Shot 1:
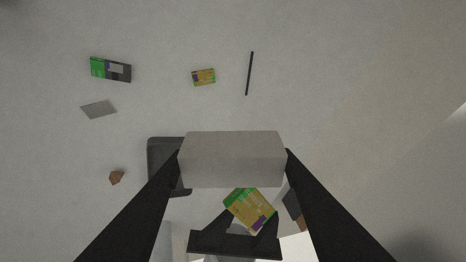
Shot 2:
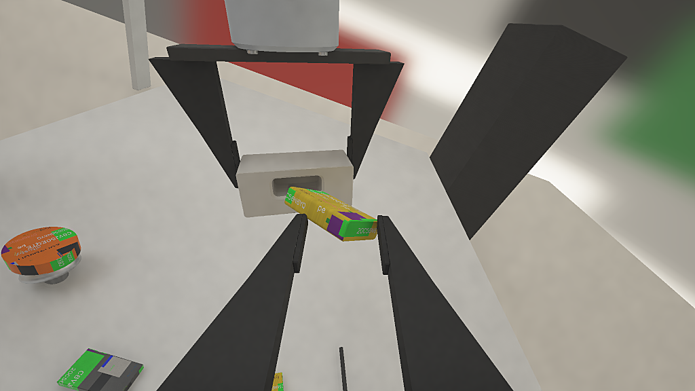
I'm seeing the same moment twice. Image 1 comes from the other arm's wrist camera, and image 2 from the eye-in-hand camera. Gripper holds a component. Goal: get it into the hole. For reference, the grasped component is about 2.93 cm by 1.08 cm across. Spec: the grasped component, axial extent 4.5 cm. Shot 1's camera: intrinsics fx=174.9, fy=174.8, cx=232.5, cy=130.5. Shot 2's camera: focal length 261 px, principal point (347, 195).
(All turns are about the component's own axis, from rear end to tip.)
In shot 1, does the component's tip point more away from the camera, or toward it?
toward
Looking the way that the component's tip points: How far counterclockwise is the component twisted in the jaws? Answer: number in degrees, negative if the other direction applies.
-27
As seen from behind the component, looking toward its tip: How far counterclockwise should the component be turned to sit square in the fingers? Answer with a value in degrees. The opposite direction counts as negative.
27
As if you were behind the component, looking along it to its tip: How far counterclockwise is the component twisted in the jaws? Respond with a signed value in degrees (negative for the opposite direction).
-27
